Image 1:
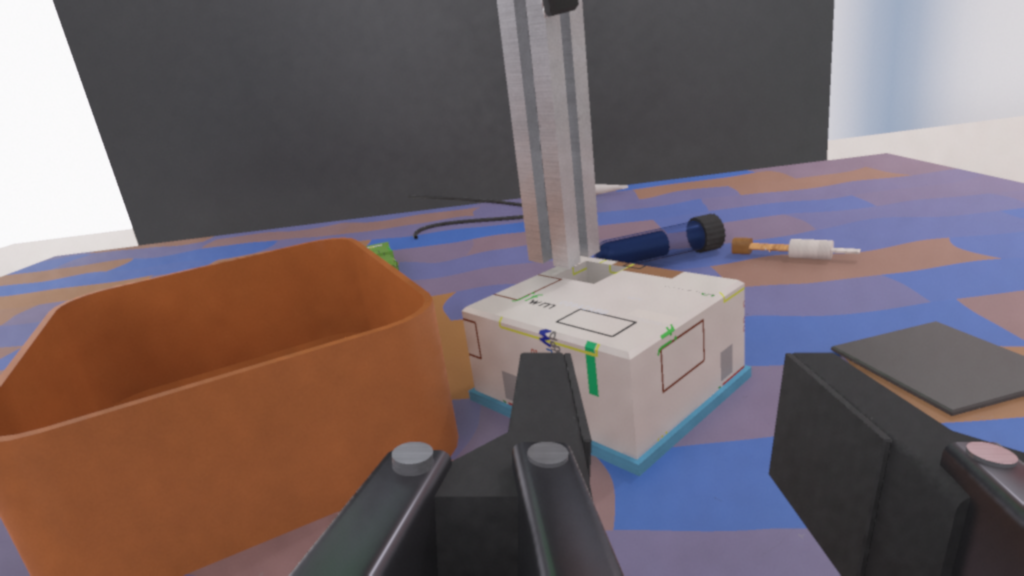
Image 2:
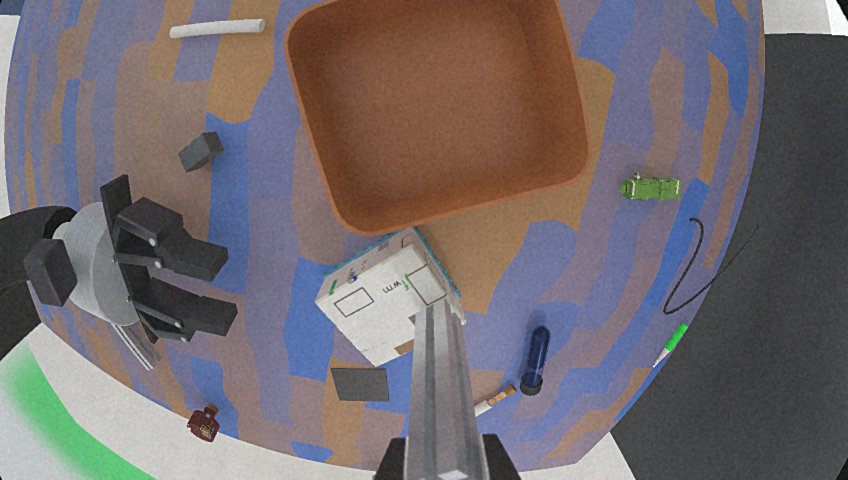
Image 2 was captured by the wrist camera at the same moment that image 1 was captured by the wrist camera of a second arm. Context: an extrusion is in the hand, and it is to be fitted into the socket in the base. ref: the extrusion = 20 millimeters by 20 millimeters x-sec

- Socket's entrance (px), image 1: (589, 271)
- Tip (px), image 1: (564, 255)
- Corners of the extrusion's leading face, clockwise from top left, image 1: (528, 260), (560, 243), (599, 251), (568, 269)
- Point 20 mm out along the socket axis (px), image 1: (585, 222)
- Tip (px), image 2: (438, 316)
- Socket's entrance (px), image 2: (430, 321)
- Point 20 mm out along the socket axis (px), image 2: (433, 341)
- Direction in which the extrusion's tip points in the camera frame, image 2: [0.03, -0.35, 0.94]
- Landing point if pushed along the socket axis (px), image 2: (437, 310)
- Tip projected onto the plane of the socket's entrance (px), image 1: (566, 272)
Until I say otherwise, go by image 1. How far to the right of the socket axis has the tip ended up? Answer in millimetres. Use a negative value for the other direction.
-9.4
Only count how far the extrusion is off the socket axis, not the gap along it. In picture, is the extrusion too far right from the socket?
No
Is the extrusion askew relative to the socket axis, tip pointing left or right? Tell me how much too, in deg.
1° left
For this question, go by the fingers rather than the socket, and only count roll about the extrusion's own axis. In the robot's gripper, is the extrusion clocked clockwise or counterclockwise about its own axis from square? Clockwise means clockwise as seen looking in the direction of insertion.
Counterclockwise
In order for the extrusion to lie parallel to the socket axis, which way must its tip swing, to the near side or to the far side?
Near side
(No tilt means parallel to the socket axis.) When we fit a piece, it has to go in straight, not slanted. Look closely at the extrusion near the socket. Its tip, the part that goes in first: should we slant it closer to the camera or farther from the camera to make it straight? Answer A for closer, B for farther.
A
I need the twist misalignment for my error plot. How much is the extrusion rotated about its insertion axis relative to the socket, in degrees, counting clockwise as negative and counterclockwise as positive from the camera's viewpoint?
3°
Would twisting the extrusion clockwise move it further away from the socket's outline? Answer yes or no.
No
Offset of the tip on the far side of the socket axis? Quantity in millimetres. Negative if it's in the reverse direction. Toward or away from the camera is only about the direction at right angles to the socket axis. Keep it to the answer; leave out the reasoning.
1.7
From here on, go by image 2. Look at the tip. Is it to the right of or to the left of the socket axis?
Right
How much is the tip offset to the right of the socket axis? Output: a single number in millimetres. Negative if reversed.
5.6
